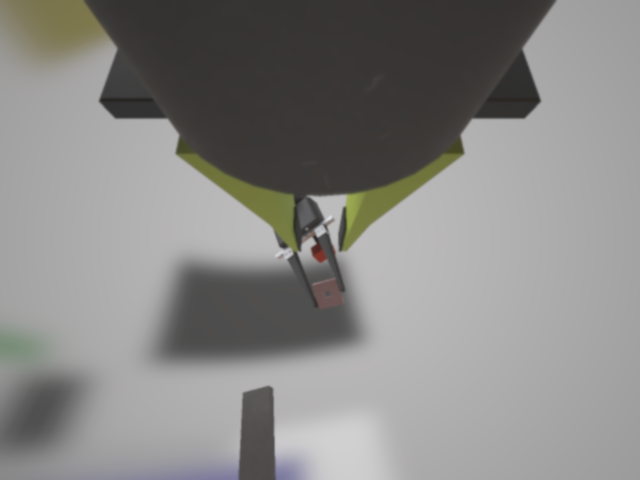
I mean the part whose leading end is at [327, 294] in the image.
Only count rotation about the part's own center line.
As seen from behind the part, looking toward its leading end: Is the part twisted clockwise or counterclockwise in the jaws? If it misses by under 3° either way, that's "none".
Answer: Counterclockwise
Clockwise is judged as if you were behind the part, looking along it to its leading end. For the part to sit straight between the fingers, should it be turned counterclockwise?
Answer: No
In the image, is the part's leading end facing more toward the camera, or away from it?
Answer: Toward
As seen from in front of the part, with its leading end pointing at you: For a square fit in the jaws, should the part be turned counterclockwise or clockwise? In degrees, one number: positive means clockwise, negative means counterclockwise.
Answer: -16
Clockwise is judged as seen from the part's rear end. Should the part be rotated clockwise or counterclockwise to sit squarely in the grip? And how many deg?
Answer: 16° clockwise
